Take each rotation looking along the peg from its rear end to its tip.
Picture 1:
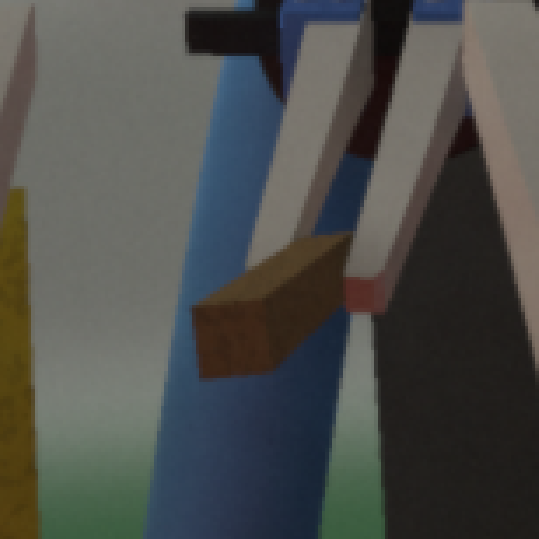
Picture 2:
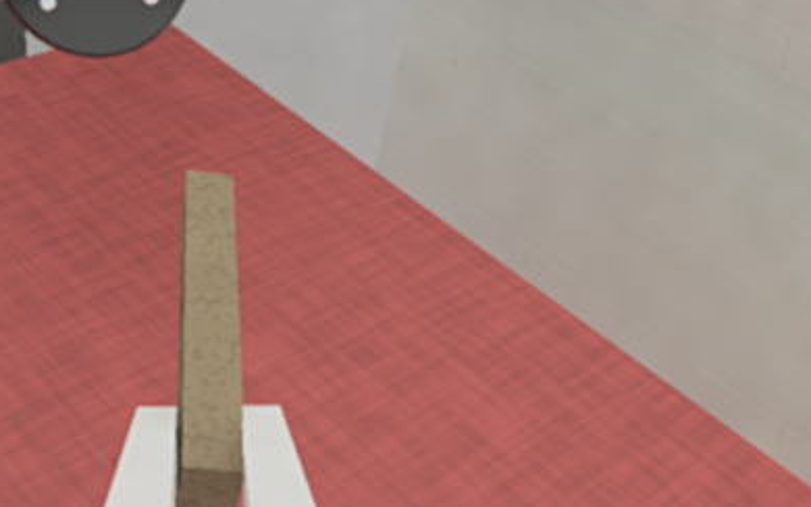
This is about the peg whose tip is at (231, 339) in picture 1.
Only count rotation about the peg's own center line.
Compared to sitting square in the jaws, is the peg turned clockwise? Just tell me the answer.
Yes
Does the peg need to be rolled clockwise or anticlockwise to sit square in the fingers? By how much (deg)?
Anticlockwise, 8°
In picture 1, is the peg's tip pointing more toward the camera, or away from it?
Toward
